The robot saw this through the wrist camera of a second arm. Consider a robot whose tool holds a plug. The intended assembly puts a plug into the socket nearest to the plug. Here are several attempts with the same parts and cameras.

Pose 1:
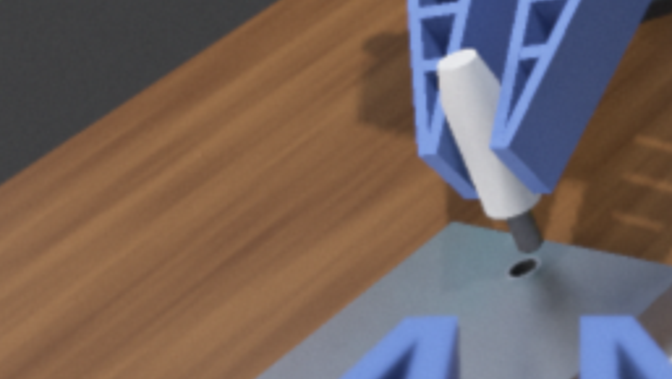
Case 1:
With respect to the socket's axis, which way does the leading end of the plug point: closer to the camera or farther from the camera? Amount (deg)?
2° farther
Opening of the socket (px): (522, 268)
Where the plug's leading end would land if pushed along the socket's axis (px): (537, 259)
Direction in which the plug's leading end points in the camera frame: [0.29, 0.79, 0.54]

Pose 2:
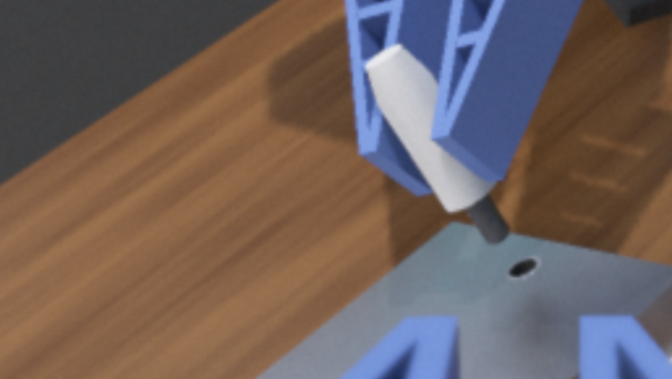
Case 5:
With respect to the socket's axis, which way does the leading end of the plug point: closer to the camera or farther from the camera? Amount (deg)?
6° closer
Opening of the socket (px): (522, 268)
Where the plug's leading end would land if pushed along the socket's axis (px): (516, 272)
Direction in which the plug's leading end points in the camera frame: [0.47, 0.77, 0.43]

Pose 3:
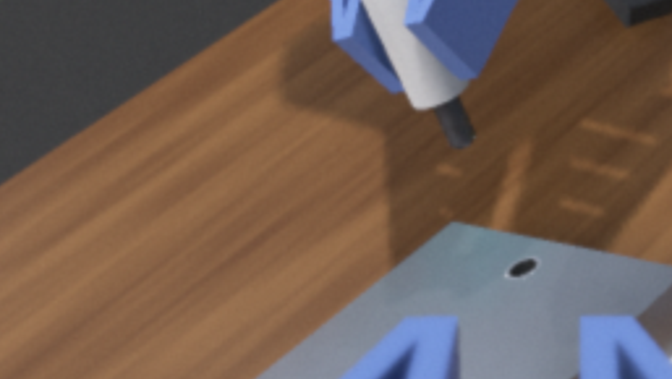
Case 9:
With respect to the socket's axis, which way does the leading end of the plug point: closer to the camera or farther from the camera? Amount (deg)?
0°
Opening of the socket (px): (522, 268)
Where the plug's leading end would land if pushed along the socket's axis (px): (522, 268)
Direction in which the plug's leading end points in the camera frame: [0.34, 0.79, 0.51]

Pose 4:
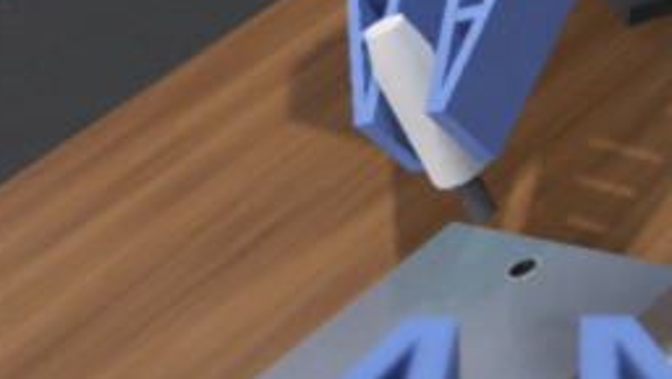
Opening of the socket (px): (522, 268)
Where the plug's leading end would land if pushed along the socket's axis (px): (513, 275)
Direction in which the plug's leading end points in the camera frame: [0.38, 0.77, 0.51]

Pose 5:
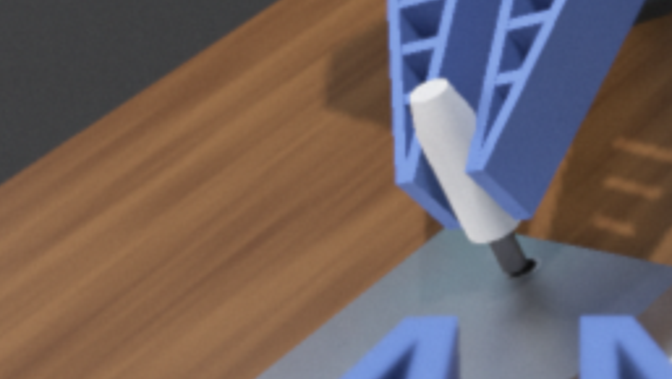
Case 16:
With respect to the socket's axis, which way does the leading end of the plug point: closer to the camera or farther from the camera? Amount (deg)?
4° farther
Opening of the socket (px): (522, 268)
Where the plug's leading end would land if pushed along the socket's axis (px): (516, 268)
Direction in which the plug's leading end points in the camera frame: [0.34, 0.75, 0.57]

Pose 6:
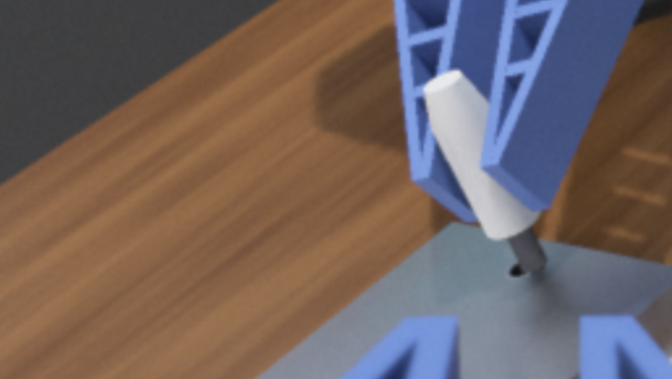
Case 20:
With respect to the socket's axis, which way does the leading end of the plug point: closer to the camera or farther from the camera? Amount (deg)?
1° closer
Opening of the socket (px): (522, 268)
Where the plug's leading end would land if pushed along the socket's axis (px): (538, 271)
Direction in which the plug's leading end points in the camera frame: [0.38, 0.78, 0.49]
